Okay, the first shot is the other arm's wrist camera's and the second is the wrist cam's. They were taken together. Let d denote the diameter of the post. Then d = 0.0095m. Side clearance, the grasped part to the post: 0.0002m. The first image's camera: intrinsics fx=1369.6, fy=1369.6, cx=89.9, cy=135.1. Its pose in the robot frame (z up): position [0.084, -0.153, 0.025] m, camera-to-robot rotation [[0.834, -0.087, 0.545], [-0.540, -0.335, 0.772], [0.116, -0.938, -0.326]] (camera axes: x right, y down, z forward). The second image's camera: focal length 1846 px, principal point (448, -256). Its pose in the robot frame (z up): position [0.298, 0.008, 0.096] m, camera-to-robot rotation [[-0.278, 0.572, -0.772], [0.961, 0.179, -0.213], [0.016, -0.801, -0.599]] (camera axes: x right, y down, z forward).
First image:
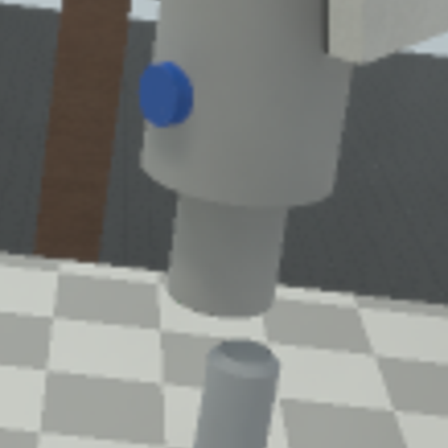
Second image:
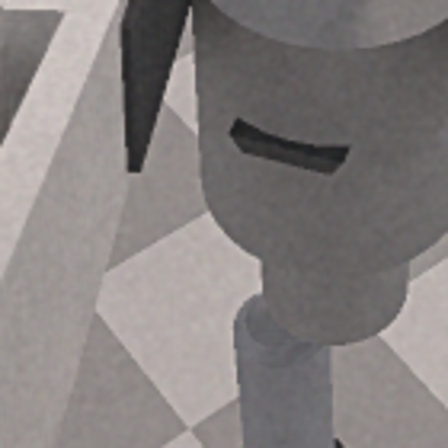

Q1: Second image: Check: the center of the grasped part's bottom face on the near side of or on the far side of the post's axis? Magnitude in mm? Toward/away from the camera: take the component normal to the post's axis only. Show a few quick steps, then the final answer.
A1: The second image: bottom at (335, 284), post at (280, 318)
The first image: bottom at (219, 296), post at (246, 351)
Let g be the gap along the axis, d the offset away from the second image's camera, and s the offset to the right in the second image
s ≈ 5.4 mm
In the second image it looks 2.6 mm out along the axis: 0.59 g + 0.81 d - 0.02 s = 2.6
In the first image it looks 6.4 mm out along the axis: 0.89 g - 0.41 d + 0.19 s = 6.4
Solving: g = 5.7 mm, d = -0.8 mm
So: near side, 0.8 mm
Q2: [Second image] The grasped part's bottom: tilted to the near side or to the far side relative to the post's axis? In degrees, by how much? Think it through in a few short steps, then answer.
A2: If it were straight, the grasped part would be seen about 37° from end-on
It's seen about 37° from end-on
Its back end leans 37 - 37 = 0°
So: 0°
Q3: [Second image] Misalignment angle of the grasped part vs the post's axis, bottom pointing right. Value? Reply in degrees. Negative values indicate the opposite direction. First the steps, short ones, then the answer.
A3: Bottom at (335, 284)
30 mm back along its center line: (338, 67)
If it were straight, that would be at (328, 66)
The difference has a component of 9.8 px right
At about 11.67 px/mm, that's 9.8 / 11.67 = 0.8 mm
Its back end leans asin(0.8 / 30) = 2° that way, so its bottom points left
So: -2
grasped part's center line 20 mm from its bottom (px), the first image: (239, 152)
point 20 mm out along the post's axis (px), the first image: (270, 209)
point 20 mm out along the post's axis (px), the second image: (272, 183)
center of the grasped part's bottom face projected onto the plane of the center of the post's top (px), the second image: (336, 321)
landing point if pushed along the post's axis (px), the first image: (213, 334)
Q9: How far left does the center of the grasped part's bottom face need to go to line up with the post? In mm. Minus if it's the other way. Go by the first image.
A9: -4.5
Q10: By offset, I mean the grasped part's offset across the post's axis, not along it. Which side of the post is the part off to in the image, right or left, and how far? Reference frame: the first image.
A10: Left, 4.5 mm
